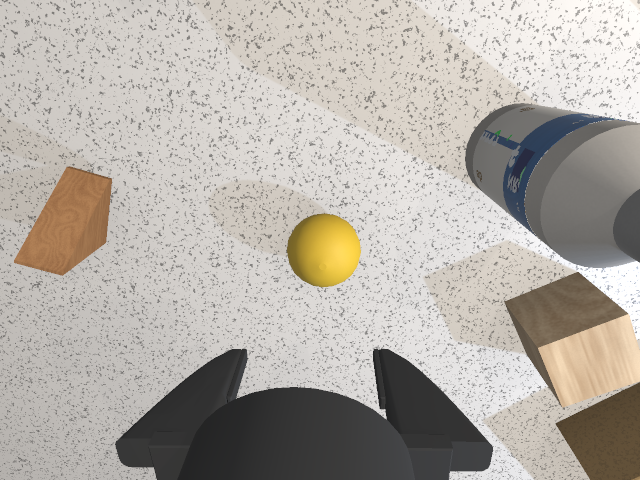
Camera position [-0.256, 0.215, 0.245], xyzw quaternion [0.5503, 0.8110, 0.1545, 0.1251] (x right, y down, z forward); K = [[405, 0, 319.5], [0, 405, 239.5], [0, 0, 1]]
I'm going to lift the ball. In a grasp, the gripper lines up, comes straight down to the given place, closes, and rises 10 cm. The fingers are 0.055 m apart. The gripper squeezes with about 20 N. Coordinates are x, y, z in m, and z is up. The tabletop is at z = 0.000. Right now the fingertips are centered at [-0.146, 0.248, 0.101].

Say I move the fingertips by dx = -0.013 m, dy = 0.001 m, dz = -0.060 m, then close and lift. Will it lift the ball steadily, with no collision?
No.

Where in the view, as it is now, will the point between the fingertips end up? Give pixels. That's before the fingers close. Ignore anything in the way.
[325, 267]
